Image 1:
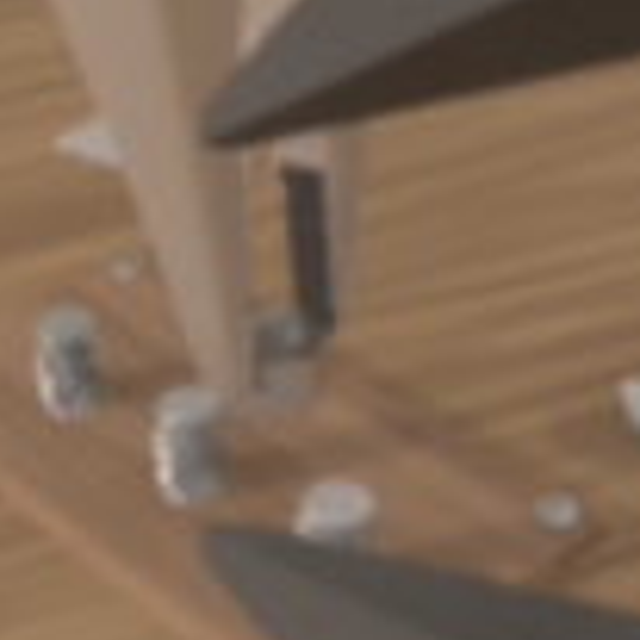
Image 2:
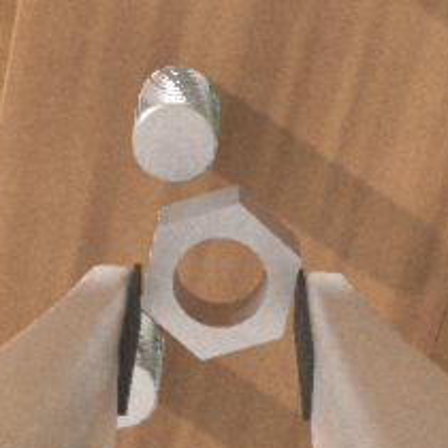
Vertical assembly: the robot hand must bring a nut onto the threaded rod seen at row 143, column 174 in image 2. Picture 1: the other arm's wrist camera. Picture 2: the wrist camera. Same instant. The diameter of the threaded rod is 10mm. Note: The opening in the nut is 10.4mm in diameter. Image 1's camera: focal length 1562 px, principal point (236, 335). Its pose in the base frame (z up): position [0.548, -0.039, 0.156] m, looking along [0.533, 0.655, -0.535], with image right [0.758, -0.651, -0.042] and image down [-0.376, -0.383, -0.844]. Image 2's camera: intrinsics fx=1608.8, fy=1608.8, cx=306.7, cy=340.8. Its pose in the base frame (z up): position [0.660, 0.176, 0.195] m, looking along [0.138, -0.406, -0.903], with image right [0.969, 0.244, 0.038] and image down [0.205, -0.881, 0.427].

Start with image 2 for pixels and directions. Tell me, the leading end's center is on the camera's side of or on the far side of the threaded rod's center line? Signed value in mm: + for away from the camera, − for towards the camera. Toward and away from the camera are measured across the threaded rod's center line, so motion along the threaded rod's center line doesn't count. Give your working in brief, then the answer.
Image 2: leading end at (220, 259), threaded rod at (174, 143)
Image 1: leading end at (273, 387), threaded rod at (188, 403)
Let g be the gap along the axis, d the offset away from image 2's camera, and s the offset to the right in image 2
s ≈ 6.1 mm
In image 2 it looks 12.4 mm out along the axis: 0.32 g + 0.95 d - 0.05 s = 12.4
In image 1 it looks 1.5 mm out along the axis: 0.82 g - 0.4 d + 0.41 s = 1.5
Solving: g = 4.6 mm, d = 11.8 mm
Final answer: 11.8
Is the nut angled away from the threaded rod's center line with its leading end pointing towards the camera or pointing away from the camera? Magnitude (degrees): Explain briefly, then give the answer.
If it were straight, the nut would be seen about 22° from end-on
It's seen about 17° from end-on
Its back end leans 22 - 17 = 5° towards the camera, so its leading end points away from the camera
Final answer: away, 5 degrees
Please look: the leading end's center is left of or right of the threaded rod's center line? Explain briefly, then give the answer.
Leading end at (220, 259), threaded rod at (174, 143)
Gap along the axis ≈ 4.6 mm
Pushed straight on, it lands at (221, 244)
Its miss has a component of 53.6 px right
Scale that way ≈ 8.72 px/mm
Offset = 53.6 / 8.72 = 6.1 mm
Final answer: right
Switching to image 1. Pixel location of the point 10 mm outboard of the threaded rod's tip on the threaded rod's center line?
(184, 348)
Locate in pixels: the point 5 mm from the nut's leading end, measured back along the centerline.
(269, 358)
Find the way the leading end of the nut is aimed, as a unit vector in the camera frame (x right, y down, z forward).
[0.11, 0.87, 0.49]
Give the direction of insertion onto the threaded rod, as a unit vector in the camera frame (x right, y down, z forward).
[0.04, 0.84, 0.54]
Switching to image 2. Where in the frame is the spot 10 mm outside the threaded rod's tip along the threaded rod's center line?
(170, 173)
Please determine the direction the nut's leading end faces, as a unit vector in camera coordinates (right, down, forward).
[-0.04, -0.35, 0.94]
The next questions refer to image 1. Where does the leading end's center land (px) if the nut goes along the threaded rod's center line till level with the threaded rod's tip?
(273, 412)
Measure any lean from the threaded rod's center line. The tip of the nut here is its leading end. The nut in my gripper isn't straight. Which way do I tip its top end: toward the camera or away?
Toward the camera.
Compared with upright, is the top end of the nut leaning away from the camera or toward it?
away
